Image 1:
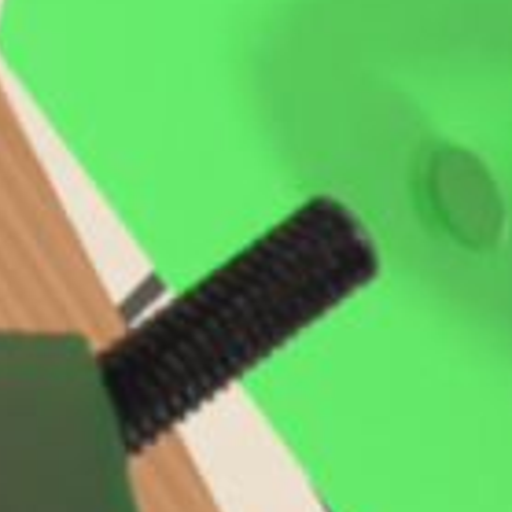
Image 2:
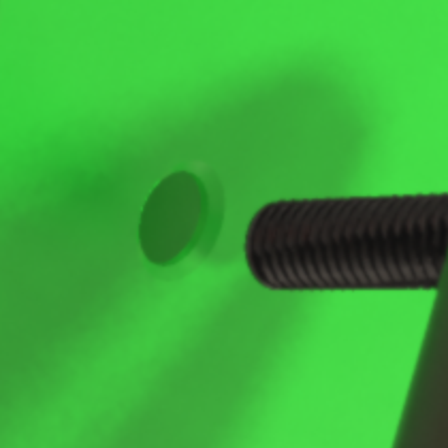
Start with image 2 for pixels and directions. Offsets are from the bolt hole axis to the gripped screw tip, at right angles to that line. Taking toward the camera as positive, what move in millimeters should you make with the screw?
1 mm
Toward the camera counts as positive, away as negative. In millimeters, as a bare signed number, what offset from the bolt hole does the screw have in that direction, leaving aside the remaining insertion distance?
-1
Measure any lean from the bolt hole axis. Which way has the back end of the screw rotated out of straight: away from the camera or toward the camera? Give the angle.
Toward the camera, 9°
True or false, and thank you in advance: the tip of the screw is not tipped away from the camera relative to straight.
False
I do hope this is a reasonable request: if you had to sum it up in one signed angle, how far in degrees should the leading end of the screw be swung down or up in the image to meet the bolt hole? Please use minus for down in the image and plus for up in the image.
+12°
